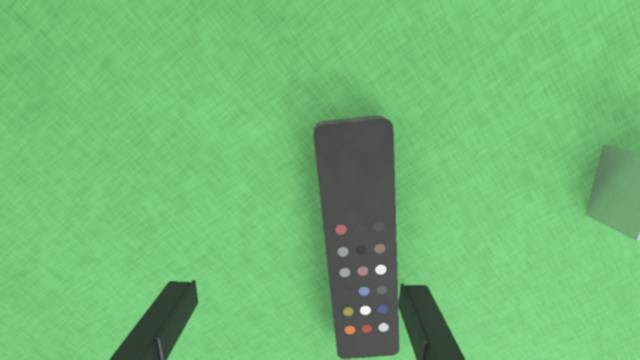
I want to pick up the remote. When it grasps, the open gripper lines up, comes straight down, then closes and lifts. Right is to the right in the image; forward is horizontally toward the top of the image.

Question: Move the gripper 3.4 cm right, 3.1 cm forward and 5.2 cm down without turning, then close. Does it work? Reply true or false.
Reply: true
